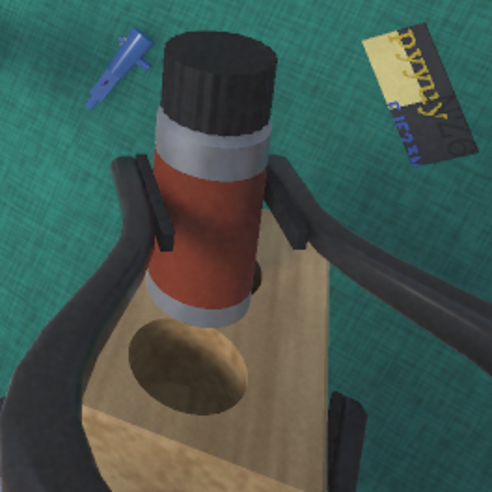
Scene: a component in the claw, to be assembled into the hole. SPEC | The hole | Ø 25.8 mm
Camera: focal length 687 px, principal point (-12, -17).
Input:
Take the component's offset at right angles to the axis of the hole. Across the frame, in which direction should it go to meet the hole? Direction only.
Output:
left

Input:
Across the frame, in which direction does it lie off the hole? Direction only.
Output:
right

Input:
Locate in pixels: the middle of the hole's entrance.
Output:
(186, 362)

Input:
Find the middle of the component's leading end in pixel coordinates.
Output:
(196, 296)

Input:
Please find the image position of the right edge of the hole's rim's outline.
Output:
(248, 378)

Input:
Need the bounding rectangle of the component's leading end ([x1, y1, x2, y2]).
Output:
[155, 267, 238, 328]

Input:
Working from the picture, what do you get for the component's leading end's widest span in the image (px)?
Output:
86 px

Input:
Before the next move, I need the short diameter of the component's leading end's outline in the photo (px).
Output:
56 px

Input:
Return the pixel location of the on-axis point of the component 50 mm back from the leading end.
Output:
(216, 82)

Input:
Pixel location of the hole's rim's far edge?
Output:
(191, 319)

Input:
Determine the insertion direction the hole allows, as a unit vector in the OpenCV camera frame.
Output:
[0.02, 0.95, 0.32]

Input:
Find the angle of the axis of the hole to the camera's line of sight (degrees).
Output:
44°

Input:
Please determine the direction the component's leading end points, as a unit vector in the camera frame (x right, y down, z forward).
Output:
[0.02, 0.95, 0.32]

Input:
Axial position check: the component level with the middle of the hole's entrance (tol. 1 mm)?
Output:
no

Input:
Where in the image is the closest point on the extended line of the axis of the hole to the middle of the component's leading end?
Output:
(193, 287)

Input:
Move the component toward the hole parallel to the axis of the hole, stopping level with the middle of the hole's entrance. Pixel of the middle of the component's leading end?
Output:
(189, 371)
